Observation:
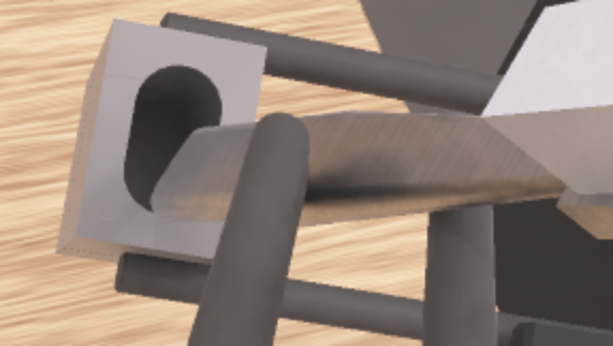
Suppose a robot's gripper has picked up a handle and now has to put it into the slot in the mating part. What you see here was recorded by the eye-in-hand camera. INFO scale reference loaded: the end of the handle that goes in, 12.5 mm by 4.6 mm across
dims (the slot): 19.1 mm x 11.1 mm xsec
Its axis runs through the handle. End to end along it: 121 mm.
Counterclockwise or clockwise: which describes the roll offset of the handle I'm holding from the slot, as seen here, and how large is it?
Clockwise, 24°.

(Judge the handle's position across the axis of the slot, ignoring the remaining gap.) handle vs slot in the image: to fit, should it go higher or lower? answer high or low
high

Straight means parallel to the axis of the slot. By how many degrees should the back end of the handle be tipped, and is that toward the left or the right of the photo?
12°, toward the left.

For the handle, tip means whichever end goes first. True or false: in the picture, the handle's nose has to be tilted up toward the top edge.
False

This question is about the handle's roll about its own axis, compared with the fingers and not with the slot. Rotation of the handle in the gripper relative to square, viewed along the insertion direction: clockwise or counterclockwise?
Clockwise
